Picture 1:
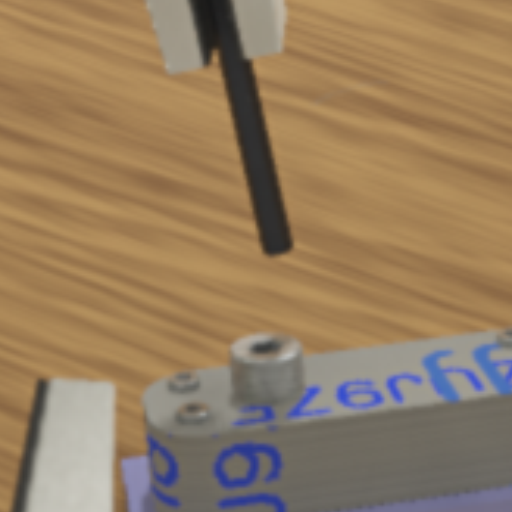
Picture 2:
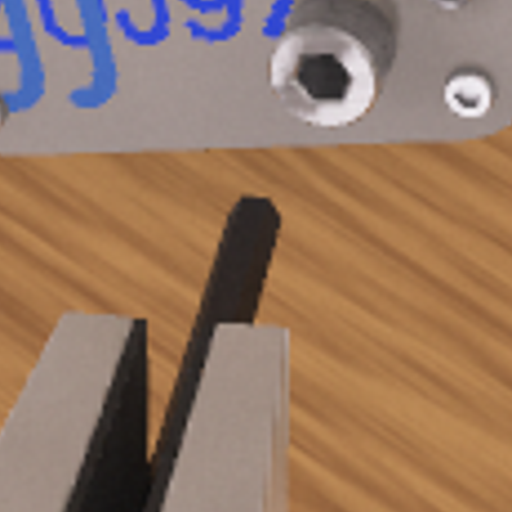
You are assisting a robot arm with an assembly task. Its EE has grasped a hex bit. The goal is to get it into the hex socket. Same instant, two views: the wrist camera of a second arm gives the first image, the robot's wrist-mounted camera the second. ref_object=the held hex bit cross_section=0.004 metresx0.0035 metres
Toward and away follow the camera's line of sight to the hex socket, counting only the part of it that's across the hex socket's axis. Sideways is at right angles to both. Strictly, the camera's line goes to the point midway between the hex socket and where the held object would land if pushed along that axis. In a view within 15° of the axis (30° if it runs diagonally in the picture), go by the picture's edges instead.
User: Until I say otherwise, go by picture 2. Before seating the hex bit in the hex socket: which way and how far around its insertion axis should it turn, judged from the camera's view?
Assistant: counterclockwise 12°
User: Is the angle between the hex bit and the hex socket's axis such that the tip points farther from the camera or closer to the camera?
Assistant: farther
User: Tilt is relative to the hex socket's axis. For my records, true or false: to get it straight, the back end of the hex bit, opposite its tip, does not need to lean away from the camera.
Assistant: False
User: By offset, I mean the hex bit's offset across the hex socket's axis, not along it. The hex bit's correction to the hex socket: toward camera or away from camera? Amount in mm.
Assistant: Toward camera, 6.3 mm.
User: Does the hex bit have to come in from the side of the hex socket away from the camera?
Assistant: Yes
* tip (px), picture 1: [278, 251]
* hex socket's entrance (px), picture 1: [265, 345]
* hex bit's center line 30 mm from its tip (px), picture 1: [226, 23]
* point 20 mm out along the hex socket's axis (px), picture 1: [251, 188]
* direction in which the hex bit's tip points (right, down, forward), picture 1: [0.22, 0.97, 0.14]
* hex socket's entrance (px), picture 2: [321, 79]
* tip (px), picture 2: [255, 214]
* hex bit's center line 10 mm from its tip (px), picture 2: [231, 298]
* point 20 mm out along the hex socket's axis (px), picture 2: [242, 235]
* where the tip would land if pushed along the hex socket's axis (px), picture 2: [293, 140]
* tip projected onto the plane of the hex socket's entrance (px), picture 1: [284, 326]
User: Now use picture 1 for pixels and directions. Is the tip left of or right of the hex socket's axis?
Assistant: right
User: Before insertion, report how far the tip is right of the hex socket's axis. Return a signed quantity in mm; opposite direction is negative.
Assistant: +2.6
